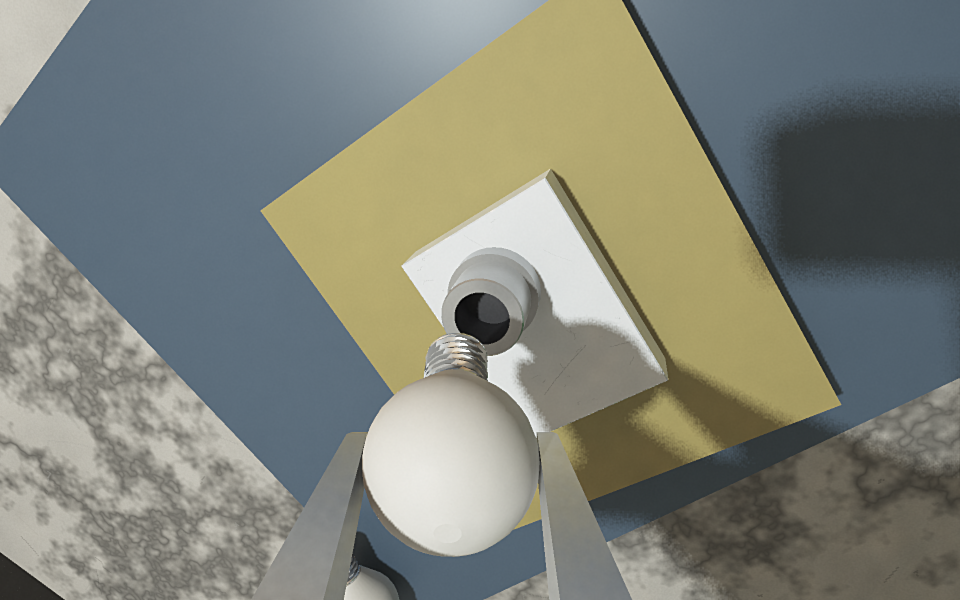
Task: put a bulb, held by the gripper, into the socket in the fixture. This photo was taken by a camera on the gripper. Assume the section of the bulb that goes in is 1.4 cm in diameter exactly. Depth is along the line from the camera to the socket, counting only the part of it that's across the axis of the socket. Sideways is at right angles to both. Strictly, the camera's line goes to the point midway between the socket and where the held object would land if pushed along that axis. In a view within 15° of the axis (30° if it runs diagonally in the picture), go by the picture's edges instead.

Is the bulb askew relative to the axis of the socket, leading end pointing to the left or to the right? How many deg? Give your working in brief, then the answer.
Leading end at (456, 357)
30 mm back along its center line: (451, 452)
If it were straight, that would be at (417, 431)
The difference has a component of 40.0 px to the right
At about 5.52 px/mm, that's 40.0 / 5.52 = 7.2 mm
Its rear end leans asin(7.2 / 30) = 14° that way, so its leading end points to the left
So: left, 14 deg

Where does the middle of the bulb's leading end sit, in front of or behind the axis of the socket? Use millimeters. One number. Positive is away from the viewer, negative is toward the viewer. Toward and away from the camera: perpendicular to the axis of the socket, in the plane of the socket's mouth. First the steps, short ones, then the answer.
Leading end at (456, 357), socket at (481, 318)
Gap along the axis ≈ 25.3 mm
Pushed straight in, it lands at (479, 313)
Its miss has a component of 3.8 px toward the viewer
Scale that way ≈ 3.45 px/mm
Offset = 3.8 / 3.45 = 1.1 mm
So: -1.1

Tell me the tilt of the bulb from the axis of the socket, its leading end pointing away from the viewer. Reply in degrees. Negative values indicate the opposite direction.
-3

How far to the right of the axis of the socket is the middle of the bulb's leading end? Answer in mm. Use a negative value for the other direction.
-1.1

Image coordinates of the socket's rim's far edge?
(470, 341)

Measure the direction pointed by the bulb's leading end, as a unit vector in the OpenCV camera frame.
[0.00, -0.50, 0.87]

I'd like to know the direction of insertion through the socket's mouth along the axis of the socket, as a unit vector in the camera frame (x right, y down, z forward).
[0.20, -0.36, 0.91]

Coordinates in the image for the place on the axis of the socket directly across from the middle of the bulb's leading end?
(459, 363)
